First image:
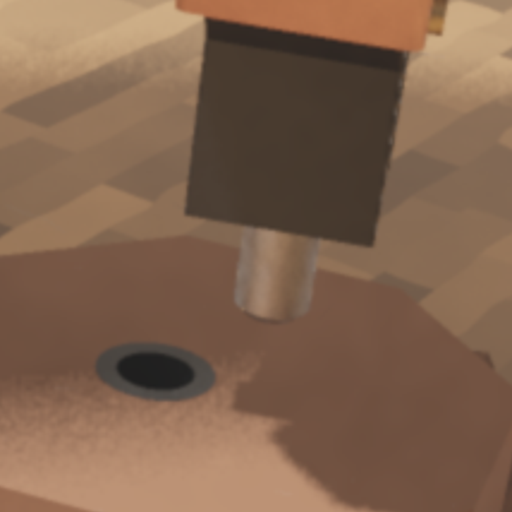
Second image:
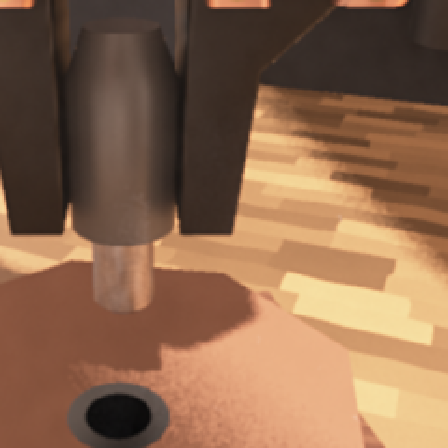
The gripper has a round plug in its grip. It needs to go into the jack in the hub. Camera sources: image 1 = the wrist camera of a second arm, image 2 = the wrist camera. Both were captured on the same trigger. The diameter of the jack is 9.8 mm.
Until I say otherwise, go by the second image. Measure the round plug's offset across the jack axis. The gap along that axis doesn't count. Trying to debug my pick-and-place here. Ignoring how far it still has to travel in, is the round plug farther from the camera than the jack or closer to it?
Farther

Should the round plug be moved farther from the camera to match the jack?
No

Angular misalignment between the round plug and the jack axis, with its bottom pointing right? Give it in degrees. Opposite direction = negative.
0
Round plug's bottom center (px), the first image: (270, 311)
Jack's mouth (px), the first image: (155, 371)
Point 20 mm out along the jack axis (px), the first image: (173, 223)
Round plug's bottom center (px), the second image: (123, 302)
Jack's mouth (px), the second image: (118, 415)
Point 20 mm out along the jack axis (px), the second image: (117, 299)
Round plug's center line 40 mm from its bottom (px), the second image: (121, 41)
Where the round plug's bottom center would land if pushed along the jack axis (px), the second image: (124, 360)
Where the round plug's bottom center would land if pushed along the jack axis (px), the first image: (258, 392)
